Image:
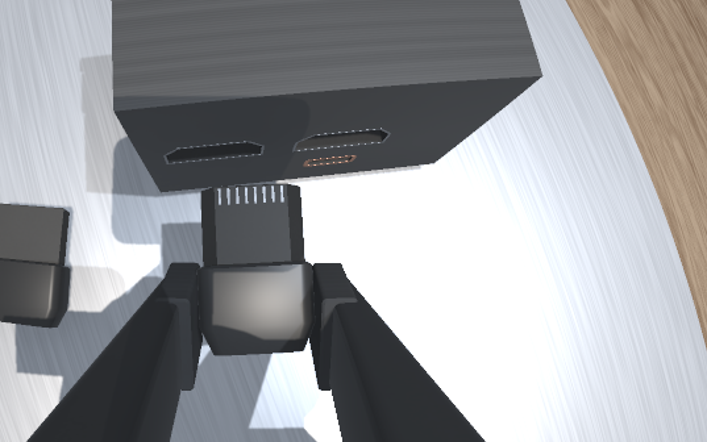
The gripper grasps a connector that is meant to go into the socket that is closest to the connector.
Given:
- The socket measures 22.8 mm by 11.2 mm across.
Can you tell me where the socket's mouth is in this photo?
(214, 152)
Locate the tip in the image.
(250, 189)
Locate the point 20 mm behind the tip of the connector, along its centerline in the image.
(255, 278)
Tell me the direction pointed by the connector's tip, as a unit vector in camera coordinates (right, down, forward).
[-0.05, -0.97, 0.23]
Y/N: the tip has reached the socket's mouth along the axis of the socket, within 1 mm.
No
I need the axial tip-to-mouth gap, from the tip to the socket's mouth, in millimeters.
11.0
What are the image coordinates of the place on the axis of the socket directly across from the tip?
(218, 197)
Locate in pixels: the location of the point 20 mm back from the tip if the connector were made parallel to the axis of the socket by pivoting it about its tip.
(260, 278)
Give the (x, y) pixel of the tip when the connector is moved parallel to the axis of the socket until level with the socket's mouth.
(245, 142)
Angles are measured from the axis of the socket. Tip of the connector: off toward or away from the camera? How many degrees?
Toward, 1.8°
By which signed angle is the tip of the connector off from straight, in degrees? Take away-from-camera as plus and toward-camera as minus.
-1.8°
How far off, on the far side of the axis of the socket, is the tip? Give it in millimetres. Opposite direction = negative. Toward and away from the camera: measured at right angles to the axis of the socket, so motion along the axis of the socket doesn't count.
-5.1
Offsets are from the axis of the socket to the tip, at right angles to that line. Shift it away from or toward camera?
Away
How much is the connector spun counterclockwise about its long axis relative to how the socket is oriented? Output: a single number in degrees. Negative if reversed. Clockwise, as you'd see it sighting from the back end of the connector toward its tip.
2.3
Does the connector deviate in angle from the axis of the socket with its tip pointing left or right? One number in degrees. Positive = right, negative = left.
3.6
